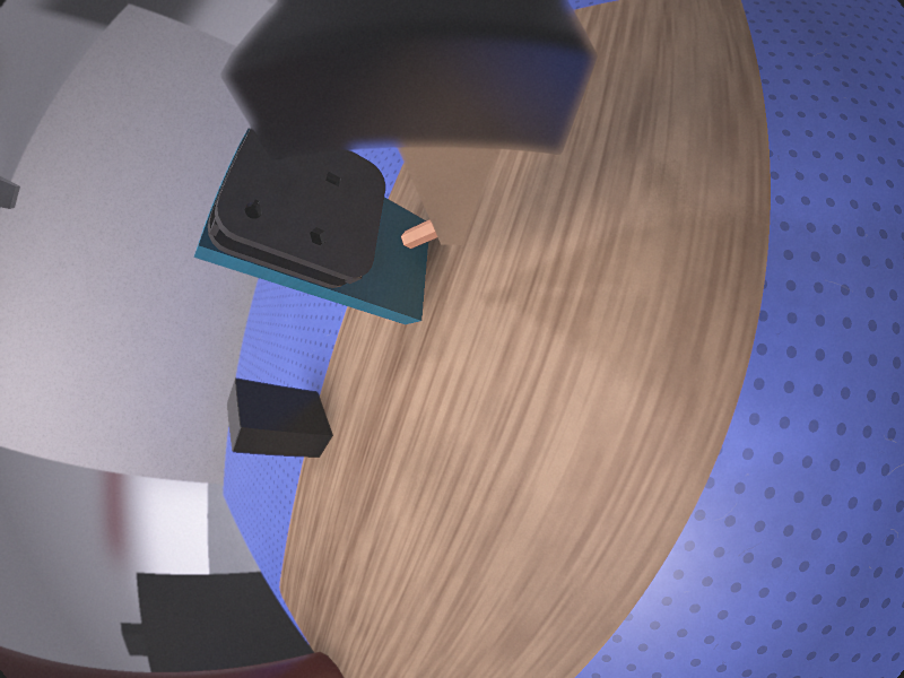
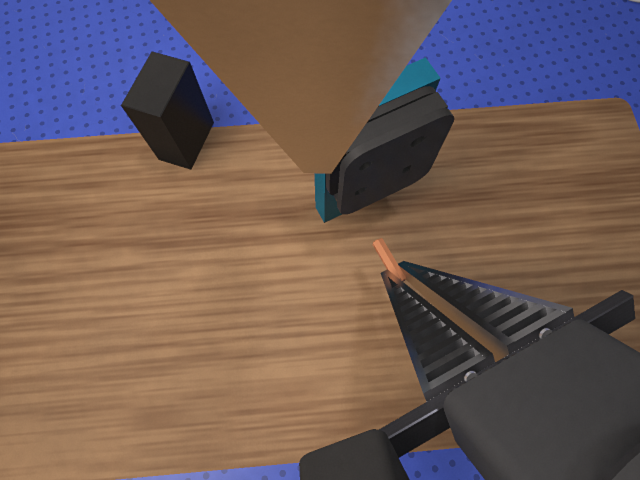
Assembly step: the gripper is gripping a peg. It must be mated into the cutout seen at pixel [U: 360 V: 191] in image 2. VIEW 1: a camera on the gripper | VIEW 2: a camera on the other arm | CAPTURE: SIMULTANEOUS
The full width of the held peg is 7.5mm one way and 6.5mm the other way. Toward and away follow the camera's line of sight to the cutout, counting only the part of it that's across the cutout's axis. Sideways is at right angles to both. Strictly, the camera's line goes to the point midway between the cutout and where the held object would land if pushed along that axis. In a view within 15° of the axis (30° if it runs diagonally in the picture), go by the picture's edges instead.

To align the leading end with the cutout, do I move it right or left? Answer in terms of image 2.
right
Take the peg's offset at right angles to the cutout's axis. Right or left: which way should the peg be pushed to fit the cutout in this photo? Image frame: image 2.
It should be pushed to the right.
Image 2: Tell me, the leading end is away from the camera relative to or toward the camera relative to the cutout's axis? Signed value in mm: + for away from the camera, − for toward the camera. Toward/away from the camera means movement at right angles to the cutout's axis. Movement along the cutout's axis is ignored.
28
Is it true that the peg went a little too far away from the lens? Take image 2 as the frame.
Yes
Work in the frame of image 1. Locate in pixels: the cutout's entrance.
[318, 236]
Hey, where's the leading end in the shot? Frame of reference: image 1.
[407, 240]
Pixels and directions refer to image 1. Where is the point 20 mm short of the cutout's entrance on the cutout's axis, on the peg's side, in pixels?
[343, 217]
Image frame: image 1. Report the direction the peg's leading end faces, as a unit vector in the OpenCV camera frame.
[-0.76, 0.12, 0.64]
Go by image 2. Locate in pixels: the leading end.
[376, 240]
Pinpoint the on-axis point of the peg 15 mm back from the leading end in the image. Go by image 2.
[389, 261]
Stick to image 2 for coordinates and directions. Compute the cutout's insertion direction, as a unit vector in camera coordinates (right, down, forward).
[-0.46, -0.84, 0.29]
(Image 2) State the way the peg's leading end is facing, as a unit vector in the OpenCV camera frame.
[-0.46, -0.84, 0.27]
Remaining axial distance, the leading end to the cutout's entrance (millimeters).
23 mm
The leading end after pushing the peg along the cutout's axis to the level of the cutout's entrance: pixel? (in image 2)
[358, 209]
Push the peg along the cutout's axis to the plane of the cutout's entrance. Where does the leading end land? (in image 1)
[373, 256]
